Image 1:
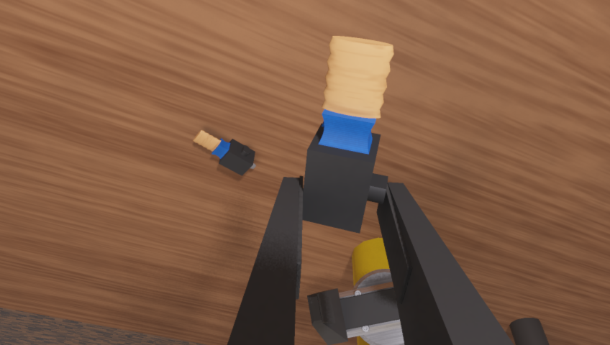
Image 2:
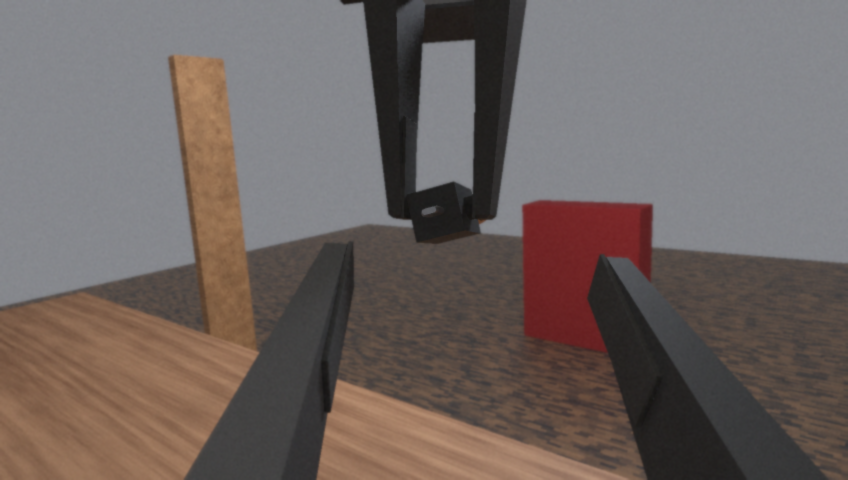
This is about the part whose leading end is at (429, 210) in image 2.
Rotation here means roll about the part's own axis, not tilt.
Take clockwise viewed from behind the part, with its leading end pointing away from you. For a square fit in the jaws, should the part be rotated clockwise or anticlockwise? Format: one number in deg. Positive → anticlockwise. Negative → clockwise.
14
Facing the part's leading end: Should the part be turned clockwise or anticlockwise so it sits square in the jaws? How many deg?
Clockwise, 14 deg
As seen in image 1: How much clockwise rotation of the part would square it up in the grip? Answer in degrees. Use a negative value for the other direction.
-14
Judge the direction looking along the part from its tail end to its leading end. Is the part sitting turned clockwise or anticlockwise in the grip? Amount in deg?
Clockwise, 14 deg
